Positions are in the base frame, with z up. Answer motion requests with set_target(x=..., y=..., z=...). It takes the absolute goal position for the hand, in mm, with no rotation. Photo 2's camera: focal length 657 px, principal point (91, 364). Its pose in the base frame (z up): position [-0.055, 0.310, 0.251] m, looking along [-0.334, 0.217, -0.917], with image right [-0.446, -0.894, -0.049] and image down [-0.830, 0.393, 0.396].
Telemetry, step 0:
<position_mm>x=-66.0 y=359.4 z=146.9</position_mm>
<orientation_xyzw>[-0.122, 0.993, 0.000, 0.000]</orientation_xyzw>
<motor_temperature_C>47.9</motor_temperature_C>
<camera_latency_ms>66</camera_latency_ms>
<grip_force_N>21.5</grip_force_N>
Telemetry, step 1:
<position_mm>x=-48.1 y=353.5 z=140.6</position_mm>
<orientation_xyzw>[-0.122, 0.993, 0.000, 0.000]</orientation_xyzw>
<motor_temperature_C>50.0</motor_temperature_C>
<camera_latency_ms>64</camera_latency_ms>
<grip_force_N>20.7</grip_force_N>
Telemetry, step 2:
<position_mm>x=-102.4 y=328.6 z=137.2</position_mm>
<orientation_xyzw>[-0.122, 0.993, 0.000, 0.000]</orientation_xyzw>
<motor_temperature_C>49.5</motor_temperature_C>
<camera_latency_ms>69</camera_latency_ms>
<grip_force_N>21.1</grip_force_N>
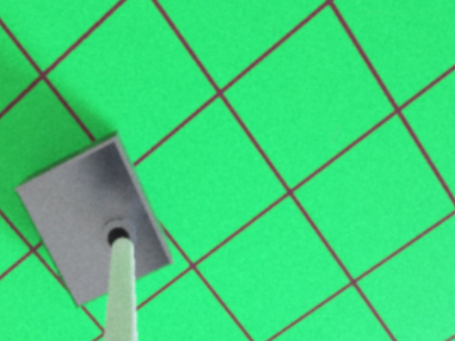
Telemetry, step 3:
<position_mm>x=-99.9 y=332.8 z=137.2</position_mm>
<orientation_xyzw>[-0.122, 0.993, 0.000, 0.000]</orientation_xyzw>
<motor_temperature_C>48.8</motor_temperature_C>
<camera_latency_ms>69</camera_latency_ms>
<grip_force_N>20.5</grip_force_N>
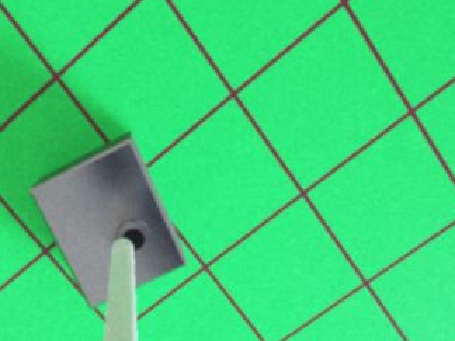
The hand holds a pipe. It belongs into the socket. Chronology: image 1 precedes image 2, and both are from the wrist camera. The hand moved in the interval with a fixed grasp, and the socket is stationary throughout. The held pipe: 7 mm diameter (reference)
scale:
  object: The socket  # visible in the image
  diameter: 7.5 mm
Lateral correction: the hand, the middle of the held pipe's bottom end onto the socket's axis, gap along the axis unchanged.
set_target(x=-99.0, y=328.5, z=137.2)
